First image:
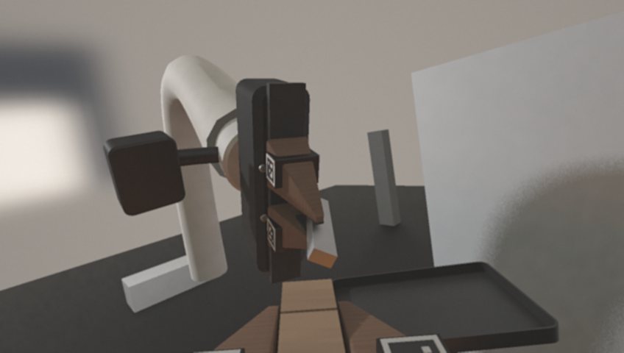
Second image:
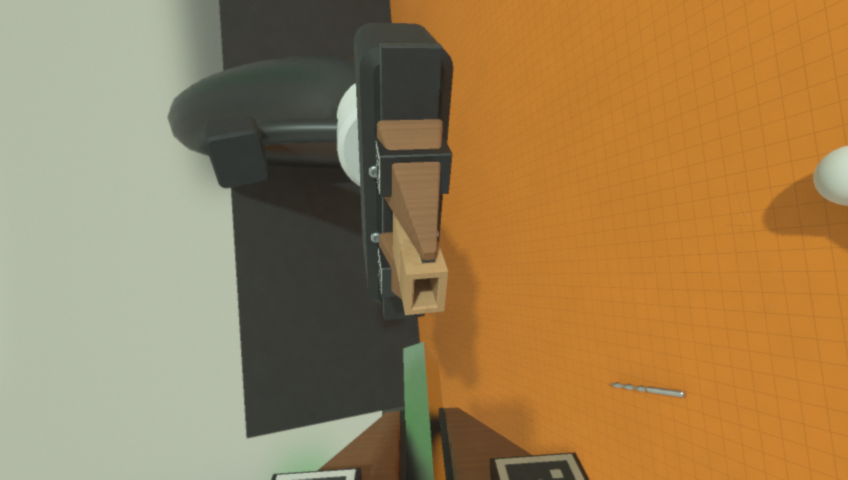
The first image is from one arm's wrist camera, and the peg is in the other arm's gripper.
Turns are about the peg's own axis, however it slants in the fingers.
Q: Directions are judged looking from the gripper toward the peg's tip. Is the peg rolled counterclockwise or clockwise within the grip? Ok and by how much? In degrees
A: counterclockwise, 22.1 deg

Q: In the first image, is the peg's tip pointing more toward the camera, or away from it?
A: toward

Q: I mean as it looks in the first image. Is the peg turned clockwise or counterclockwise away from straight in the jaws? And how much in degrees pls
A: clockwise, 22.1 deg

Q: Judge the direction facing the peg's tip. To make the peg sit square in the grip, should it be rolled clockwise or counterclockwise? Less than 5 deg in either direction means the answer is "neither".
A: counterclockwise

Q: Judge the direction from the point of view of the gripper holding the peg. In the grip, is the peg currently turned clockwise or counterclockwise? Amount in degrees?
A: counterclockwise, 22.1 deg
